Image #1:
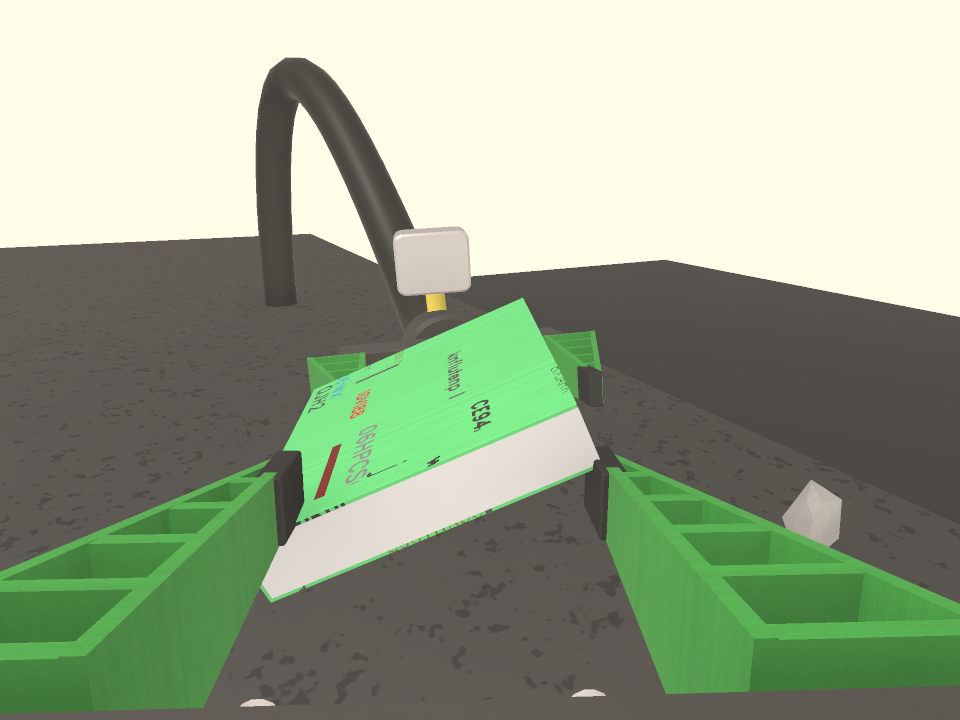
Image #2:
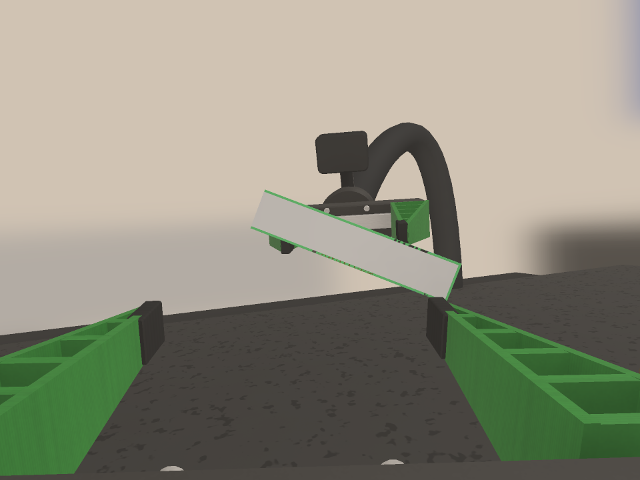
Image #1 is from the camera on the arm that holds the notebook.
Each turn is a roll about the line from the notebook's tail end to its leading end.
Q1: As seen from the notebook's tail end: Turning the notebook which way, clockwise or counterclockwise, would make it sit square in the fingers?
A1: Clockwise
